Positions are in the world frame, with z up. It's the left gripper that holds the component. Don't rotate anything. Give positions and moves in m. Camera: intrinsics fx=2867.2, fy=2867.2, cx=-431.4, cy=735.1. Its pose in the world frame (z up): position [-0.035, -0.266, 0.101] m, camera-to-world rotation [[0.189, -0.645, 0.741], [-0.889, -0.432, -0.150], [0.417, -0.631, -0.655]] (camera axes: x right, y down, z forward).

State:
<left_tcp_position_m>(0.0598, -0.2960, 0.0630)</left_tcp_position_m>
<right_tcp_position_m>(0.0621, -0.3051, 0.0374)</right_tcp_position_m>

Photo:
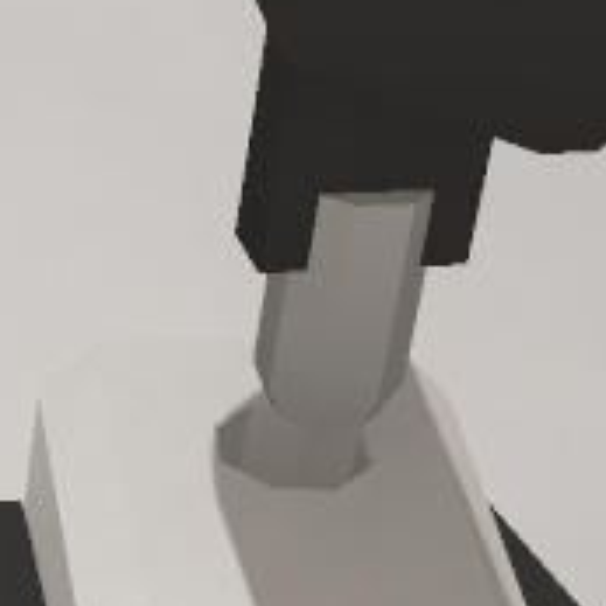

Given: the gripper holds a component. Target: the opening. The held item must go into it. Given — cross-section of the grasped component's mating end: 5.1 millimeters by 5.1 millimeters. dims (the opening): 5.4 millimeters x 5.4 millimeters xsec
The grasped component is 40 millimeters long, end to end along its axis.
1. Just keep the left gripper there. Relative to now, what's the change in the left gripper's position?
(0.0000, 0.0000, 0.0000)

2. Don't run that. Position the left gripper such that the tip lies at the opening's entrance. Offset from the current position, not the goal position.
(-0.0019, 0.0006, -0.0010)
